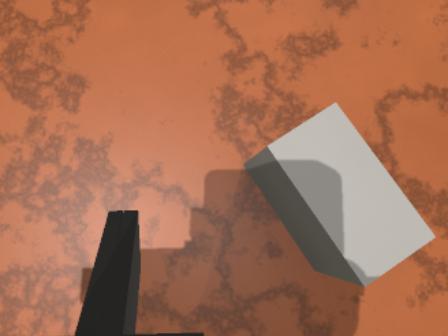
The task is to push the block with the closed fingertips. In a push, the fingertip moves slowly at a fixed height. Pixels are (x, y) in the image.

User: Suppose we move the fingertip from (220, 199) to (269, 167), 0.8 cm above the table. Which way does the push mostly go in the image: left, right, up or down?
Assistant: right

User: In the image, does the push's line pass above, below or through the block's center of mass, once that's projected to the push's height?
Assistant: Above it

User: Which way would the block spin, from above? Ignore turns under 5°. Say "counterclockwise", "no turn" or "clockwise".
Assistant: clockwise
